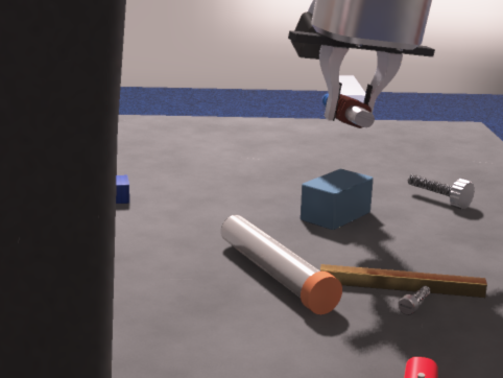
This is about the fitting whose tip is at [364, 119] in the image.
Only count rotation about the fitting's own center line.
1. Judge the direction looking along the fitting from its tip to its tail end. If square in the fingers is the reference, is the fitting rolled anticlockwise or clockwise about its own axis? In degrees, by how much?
Clockwise, 13°
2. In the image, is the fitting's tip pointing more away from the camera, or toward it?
Toward
